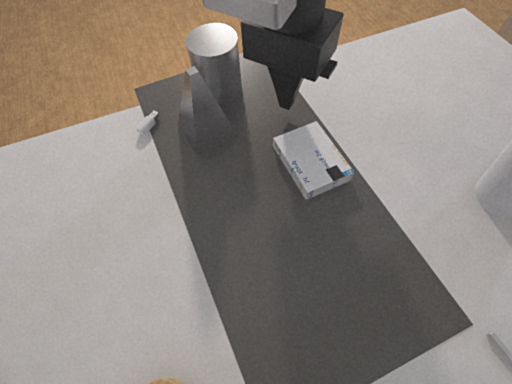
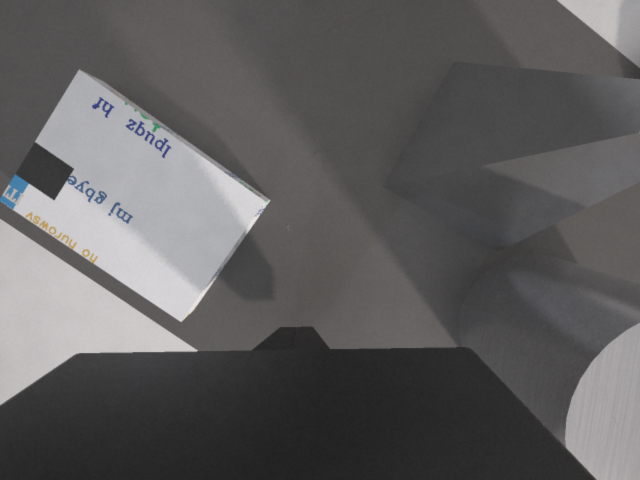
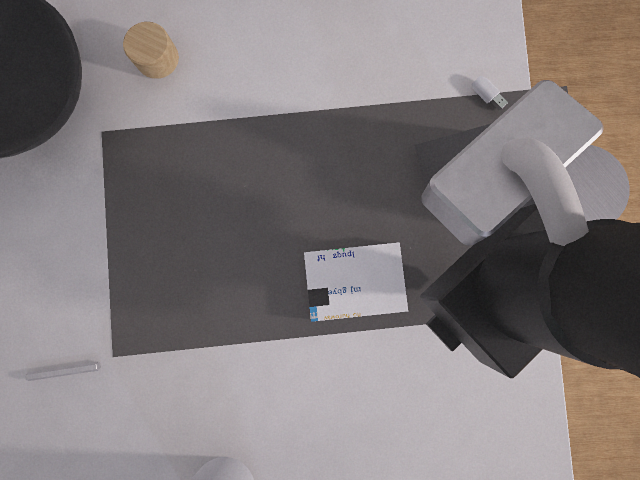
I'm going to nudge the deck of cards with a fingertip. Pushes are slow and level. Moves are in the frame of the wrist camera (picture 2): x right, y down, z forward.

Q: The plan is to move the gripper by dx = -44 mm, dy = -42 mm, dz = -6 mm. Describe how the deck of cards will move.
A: It slides along with almost no turn.

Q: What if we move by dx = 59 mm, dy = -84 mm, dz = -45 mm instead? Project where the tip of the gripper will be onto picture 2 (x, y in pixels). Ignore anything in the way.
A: (486, 96)
